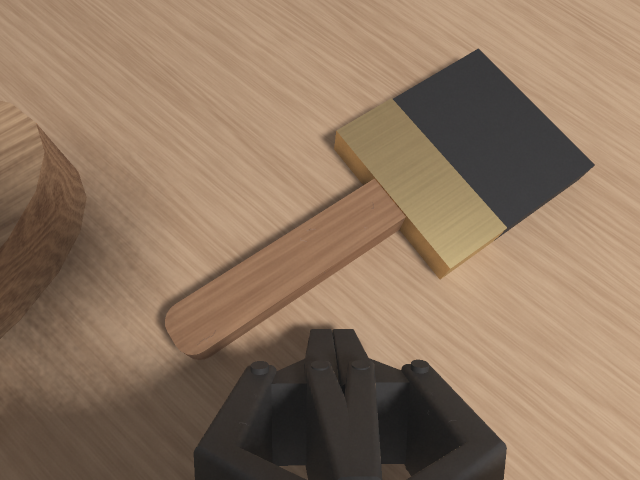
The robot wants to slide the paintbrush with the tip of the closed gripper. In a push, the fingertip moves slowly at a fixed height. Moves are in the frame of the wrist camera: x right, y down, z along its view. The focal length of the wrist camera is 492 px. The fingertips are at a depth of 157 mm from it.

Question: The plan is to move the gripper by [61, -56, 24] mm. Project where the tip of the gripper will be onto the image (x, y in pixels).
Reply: [497, 194]

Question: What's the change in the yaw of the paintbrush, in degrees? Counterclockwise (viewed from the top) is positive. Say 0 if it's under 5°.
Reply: 28
